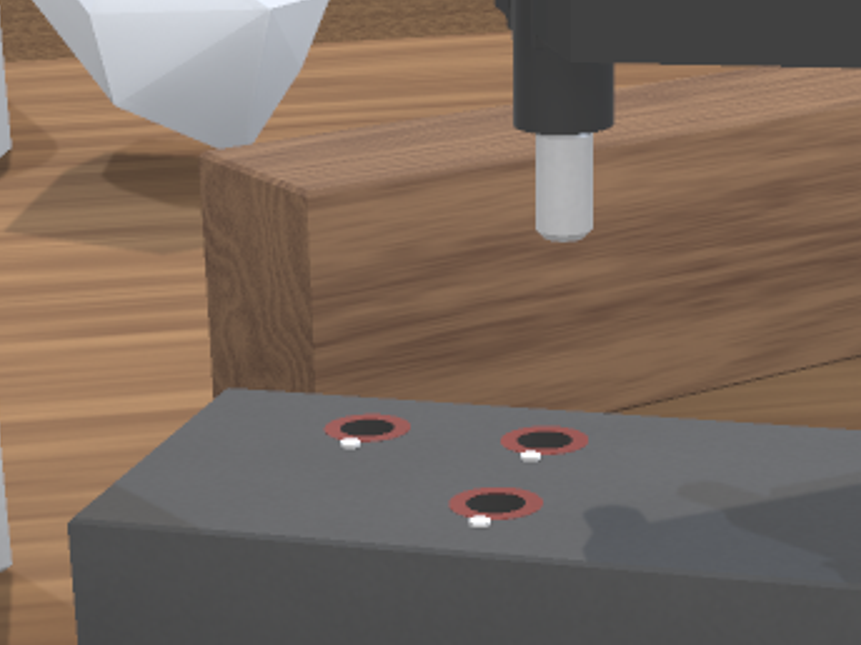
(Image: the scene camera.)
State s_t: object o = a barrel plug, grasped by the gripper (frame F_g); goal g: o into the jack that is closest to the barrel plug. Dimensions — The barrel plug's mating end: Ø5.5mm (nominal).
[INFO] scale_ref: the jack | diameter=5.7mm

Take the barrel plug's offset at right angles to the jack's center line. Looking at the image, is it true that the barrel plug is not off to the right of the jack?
No
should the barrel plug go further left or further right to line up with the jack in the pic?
further left
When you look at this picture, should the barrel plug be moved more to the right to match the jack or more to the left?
left
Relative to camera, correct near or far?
Far
